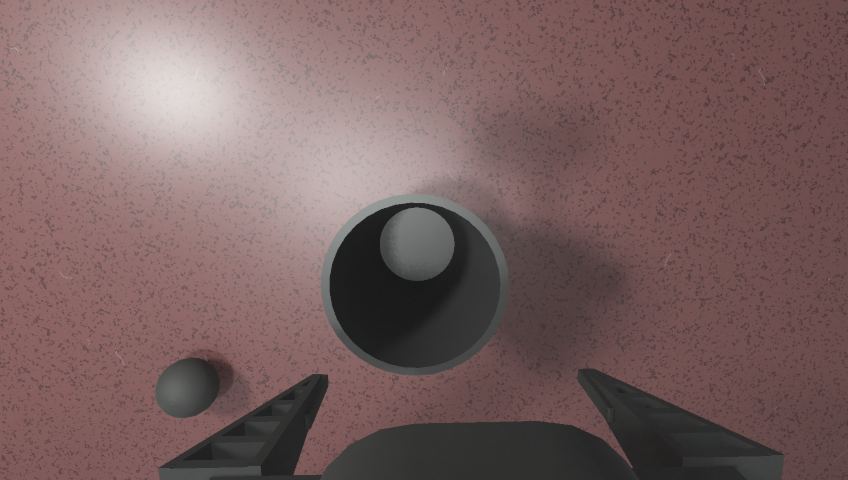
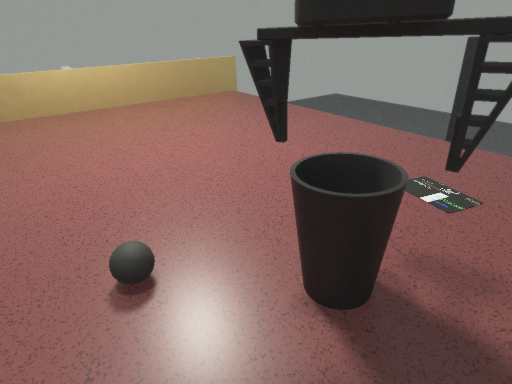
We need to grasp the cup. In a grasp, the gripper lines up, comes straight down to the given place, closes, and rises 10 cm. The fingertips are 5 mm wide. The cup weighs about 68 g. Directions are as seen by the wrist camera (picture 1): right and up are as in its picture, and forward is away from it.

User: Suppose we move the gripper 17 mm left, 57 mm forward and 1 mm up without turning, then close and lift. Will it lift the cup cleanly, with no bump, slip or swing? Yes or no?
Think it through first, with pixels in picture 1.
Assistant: Open fingertips: [319, 340] and [502, 337]
Their height above the table: 65 mm
Way in: clear.
The fingers overlap it by 33 mm from their tips.
They meet a corner or a slope.
That's too steep for friction to hold.
Answer: No
